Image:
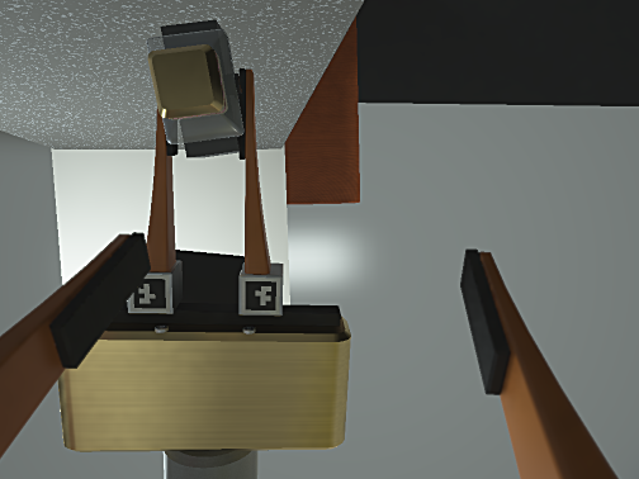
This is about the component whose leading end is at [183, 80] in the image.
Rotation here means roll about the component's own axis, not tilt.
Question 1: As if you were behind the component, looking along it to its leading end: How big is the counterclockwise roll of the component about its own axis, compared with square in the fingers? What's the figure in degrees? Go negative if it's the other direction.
-11
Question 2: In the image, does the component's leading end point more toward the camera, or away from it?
toward
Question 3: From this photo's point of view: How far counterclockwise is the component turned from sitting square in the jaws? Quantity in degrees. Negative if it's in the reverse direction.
11
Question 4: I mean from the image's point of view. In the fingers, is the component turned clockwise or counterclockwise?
counterclockwise
